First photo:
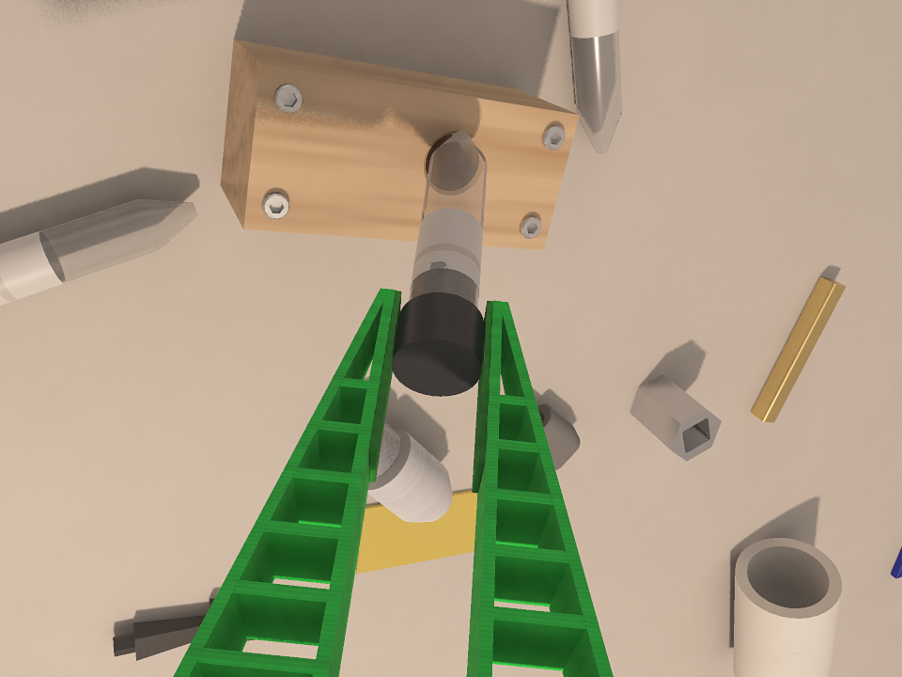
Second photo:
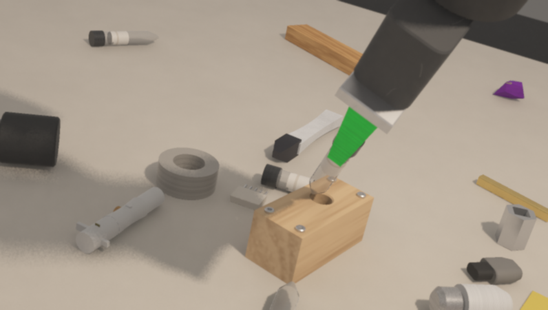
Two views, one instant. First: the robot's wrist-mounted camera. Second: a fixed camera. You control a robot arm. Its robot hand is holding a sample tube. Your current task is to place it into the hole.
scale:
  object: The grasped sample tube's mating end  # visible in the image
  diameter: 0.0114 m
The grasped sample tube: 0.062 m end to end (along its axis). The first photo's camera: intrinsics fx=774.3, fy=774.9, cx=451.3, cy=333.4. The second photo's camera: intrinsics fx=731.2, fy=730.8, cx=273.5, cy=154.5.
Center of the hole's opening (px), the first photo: (454, 163)
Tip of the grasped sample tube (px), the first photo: (461, 136)
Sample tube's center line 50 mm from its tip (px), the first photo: (442, 312)
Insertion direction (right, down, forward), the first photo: [-0.39, -0.44, 0.81]
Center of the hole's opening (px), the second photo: (321, 198)
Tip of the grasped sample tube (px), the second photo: (313, 192)
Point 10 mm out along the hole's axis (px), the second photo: (325, 182)
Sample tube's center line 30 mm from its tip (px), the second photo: (330, 166)
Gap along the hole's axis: 0.9 mm
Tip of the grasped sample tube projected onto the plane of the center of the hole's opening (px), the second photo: (313, 193)
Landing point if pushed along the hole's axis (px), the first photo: (459, 135)
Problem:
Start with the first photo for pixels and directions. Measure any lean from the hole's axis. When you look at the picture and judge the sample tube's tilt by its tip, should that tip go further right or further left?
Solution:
The tip should go further left.
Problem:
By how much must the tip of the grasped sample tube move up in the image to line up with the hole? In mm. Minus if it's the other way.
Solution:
-5.8
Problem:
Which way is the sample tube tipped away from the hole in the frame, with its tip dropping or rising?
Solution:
rising
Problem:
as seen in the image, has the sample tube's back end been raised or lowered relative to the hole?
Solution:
it's been lowered.
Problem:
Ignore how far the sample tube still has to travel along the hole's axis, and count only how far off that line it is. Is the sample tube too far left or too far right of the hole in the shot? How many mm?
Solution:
Right, 1.2 mm
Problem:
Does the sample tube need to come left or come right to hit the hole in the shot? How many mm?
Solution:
Left, 1.2 mm
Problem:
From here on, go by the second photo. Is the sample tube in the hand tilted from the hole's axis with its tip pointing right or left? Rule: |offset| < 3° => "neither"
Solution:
Left
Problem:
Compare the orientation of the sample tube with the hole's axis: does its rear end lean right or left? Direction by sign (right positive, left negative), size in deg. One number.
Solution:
11
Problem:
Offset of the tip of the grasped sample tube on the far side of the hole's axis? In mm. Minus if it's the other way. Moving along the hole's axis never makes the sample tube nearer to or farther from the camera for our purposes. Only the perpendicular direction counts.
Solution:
2.8
